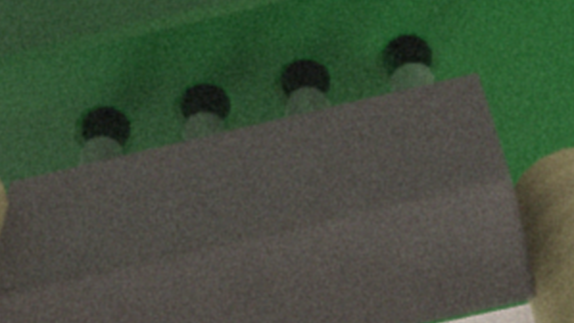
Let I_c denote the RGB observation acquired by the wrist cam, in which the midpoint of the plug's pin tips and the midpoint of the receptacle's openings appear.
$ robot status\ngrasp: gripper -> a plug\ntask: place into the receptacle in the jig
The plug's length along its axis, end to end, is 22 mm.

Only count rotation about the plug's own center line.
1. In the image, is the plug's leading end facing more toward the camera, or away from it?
Away
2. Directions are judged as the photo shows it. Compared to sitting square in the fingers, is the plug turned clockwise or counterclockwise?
Counterclockwise
